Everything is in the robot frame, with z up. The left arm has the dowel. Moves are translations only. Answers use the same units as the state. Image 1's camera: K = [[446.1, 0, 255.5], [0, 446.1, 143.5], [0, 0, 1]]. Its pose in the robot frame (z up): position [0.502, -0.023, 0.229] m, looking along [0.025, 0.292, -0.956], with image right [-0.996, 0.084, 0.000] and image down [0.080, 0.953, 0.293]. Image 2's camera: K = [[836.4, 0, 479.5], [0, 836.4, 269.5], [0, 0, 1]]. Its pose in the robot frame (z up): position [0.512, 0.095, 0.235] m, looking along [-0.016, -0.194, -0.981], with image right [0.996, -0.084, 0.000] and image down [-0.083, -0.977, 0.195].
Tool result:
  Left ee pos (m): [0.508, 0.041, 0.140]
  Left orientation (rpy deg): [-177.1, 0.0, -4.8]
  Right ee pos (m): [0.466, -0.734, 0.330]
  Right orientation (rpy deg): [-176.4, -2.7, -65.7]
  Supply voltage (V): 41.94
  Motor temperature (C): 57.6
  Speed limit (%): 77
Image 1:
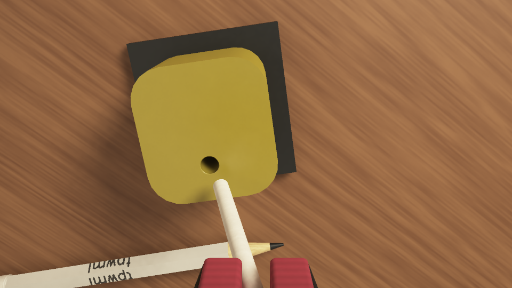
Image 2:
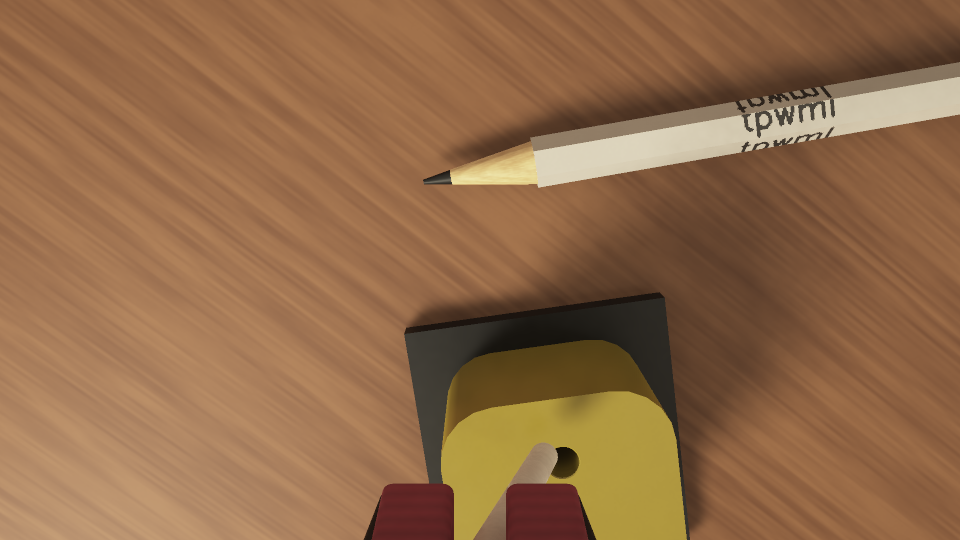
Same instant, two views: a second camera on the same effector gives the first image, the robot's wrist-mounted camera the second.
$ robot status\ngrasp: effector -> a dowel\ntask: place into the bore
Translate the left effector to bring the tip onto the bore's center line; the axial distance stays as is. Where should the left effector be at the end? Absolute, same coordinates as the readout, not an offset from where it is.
[0.512, 0.036, 0.140]
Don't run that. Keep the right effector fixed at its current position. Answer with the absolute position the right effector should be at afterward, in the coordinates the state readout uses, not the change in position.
[0.466, -0.734, 0.330]
